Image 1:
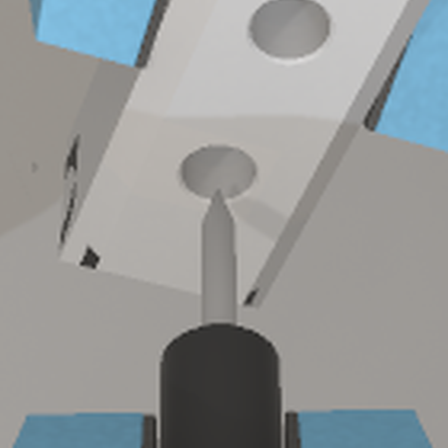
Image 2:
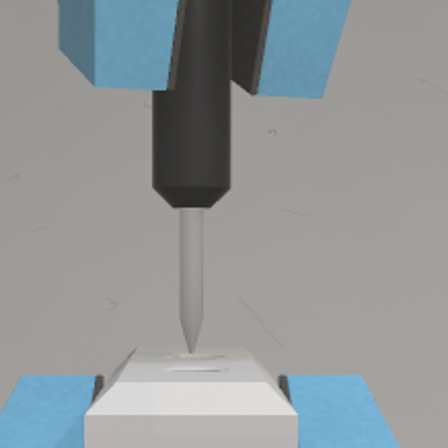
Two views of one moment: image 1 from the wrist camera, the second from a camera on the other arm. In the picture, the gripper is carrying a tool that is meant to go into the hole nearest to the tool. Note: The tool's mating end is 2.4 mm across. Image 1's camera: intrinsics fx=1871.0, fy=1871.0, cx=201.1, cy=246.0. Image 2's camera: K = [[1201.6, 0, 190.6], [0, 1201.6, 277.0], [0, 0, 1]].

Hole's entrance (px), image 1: [218, 175]
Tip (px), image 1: [217, 191]
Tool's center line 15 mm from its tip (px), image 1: [219, 346]
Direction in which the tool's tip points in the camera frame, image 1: [0.00, -0.71, 0.71]
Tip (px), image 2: [191, 353]
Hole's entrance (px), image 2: [195, 356]
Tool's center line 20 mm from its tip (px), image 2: [191, 154]
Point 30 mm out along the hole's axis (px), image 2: [195, 53]
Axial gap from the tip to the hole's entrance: 0 mm
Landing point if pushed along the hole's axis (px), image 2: [191, 355]
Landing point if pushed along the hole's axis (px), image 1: [217, 189]
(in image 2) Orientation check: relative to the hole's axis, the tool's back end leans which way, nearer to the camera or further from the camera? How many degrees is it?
0°
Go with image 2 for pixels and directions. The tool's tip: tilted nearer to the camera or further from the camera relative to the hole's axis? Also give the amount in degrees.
0°
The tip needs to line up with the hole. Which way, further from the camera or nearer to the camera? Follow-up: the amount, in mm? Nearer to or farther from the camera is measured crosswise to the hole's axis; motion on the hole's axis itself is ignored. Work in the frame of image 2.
1 mm nearer
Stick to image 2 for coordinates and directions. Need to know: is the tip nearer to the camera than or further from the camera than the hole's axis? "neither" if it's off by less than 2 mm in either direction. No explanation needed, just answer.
neither
